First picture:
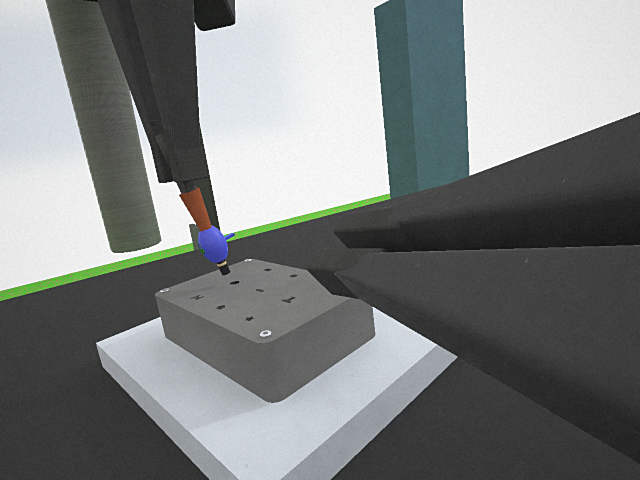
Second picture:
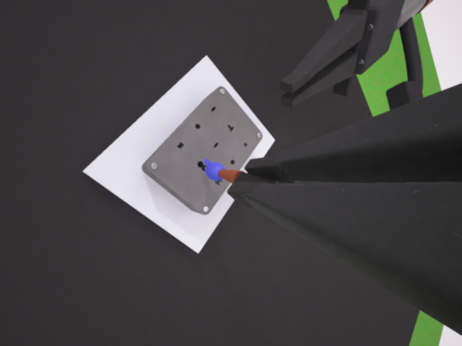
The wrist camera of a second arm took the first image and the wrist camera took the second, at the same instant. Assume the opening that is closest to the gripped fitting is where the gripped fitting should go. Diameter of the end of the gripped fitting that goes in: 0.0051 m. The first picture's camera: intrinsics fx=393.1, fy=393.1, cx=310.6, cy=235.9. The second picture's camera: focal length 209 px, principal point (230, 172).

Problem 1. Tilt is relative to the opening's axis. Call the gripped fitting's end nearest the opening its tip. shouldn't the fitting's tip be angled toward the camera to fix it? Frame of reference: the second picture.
no
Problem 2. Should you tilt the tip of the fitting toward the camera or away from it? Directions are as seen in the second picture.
away
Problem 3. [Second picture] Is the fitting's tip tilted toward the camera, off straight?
Yes.
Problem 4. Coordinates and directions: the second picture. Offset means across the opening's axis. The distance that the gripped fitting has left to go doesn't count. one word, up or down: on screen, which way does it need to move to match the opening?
up
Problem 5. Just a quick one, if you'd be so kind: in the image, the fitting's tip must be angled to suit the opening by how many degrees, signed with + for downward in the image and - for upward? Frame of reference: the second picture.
+12°
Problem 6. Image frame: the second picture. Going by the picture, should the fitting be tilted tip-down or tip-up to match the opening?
tip-down
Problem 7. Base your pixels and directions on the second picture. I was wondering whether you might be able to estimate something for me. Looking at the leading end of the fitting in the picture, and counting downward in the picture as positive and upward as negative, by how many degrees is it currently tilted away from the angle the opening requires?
-12°
